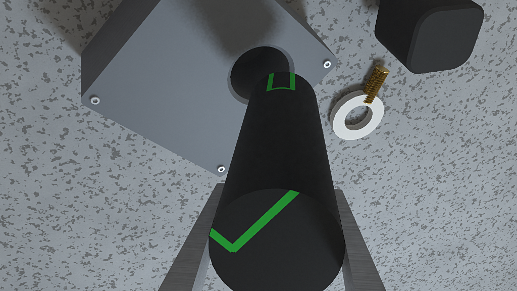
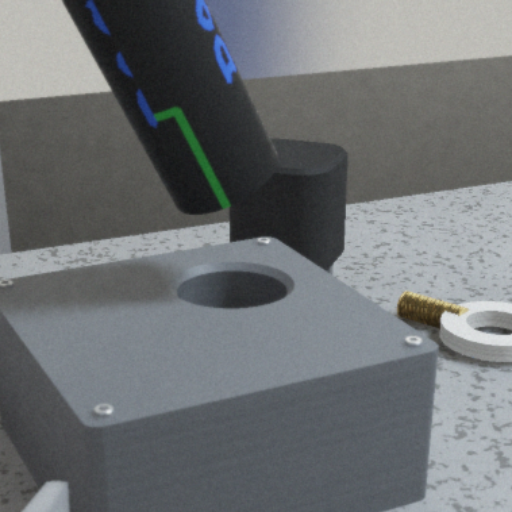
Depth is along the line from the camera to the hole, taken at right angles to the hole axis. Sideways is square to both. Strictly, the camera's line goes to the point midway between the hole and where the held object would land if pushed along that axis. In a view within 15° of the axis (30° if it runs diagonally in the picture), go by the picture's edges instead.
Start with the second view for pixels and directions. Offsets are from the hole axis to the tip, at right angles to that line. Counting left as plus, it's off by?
1 mm
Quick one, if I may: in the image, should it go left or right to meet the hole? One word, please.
right
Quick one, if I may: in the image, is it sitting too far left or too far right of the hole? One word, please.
left
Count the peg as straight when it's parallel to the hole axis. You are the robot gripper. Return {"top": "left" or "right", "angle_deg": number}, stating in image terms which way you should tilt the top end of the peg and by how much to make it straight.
{"top": "right", "angle_deg": 24.0}
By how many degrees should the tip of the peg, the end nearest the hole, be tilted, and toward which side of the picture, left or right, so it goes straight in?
24.0° to the left
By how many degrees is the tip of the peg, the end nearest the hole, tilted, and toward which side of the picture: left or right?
24.0° to the right
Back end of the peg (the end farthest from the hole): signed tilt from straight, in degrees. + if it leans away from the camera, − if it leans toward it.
-12.2°
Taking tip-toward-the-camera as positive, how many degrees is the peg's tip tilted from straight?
-12.2 degrees
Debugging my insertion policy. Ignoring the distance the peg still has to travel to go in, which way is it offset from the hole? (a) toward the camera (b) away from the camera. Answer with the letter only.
b
